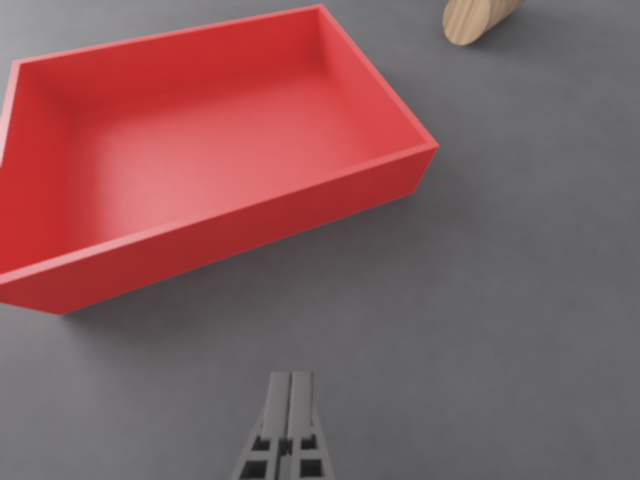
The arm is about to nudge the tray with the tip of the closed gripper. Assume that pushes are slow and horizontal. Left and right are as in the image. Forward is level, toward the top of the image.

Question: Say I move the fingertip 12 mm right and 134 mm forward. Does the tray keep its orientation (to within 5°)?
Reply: No.

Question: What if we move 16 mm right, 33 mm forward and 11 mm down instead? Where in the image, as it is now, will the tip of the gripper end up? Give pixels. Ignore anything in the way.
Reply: [332, 296]

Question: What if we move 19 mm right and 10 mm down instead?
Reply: [342, 378]
